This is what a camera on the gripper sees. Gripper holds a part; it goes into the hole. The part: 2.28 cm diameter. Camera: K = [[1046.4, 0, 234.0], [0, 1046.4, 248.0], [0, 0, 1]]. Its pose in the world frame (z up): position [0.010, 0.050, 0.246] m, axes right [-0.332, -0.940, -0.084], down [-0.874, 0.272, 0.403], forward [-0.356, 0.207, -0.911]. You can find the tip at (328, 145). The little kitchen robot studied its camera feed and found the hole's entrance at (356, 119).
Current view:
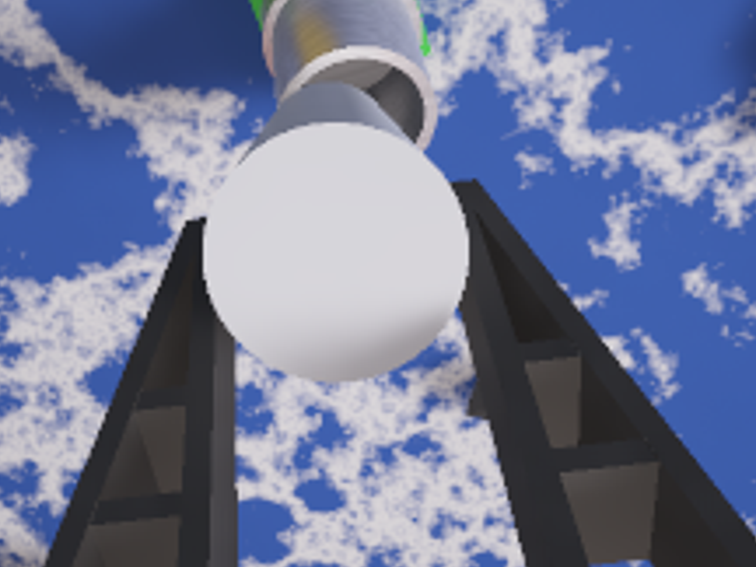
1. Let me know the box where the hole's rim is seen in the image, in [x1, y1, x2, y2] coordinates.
[289, 58, 424, 176]

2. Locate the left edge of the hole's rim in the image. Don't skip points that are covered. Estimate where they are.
(290, 130)

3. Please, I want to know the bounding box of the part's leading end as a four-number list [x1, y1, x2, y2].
[265, 81, 391, 206]

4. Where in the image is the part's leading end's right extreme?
(390, 134)

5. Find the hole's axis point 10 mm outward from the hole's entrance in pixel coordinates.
(362, 147)

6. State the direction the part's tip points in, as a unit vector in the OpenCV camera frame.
[0.08, -0.19, 0.98]

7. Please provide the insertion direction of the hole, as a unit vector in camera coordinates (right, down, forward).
[0.00, -0.61, 0.80]

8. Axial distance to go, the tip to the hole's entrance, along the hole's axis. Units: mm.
6.9 mm

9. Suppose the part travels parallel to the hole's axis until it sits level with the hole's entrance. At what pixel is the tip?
(325, 125)

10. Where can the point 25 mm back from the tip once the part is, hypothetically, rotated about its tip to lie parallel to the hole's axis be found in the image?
(339, 225)

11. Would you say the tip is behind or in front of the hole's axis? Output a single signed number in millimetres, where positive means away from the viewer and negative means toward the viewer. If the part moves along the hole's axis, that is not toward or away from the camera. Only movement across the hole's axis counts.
+0.1

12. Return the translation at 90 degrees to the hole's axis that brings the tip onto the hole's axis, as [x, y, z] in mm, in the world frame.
[-0.7, -5.9, -0.2]

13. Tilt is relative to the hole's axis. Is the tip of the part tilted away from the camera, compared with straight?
Yes

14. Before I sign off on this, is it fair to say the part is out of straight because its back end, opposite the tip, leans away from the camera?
No

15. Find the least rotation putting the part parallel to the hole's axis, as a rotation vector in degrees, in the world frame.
[-4, -26, -1]

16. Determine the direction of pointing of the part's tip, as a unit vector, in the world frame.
[-0.21, 0.07, -0.97]
